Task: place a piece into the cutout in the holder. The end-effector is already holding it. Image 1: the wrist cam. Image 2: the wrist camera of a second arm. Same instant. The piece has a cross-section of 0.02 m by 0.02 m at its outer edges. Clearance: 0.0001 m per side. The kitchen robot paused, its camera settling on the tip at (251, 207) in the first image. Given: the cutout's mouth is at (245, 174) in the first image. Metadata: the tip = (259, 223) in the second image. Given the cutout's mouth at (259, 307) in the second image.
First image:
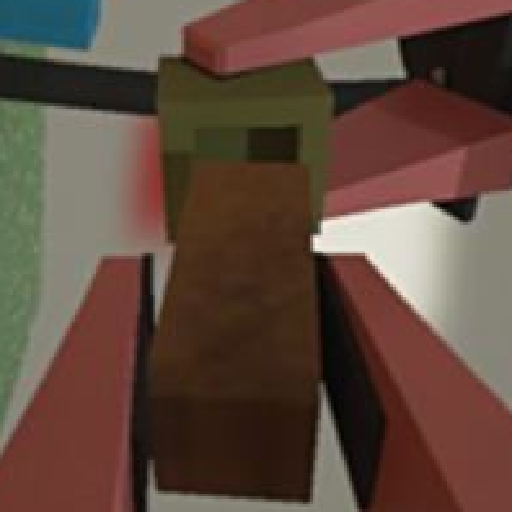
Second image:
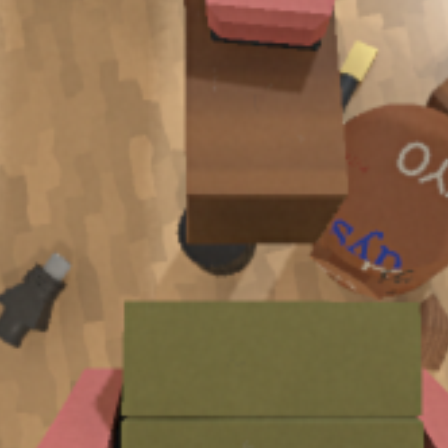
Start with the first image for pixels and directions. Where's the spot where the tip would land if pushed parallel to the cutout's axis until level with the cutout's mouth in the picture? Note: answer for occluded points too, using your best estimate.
(245, 174)

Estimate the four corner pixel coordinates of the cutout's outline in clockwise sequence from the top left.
(192, 131), (298, 127), (293, 213), (195, 218)

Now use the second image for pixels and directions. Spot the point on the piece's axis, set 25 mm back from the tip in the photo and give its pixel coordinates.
(253, 61)

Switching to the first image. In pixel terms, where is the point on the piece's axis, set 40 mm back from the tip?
(236, 390)

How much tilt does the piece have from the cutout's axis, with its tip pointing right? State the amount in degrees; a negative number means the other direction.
9

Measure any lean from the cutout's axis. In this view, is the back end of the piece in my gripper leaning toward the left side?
Yes

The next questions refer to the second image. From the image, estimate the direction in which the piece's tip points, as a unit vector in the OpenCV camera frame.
[0.02, 0.97, -0.25]

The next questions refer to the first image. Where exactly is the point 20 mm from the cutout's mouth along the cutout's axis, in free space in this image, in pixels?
(257, 236)

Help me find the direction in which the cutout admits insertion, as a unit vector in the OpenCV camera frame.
[-0.07, -0.52, 0.85]

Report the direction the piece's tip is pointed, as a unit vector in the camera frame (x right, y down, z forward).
[0.09, -0.54, 0.83]

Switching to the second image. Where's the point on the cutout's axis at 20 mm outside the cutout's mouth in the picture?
(259, 162)

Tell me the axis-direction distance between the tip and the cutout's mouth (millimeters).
11.4 mm

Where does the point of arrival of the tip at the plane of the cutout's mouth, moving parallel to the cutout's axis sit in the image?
(259, 307)

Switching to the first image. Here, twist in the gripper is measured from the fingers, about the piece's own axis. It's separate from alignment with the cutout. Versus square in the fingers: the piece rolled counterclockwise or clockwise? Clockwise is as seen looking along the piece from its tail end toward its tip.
counterclockwise

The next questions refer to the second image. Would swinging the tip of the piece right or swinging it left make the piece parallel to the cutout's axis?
left

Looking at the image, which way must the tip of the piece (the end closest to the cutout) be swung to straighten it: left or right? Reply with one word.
left
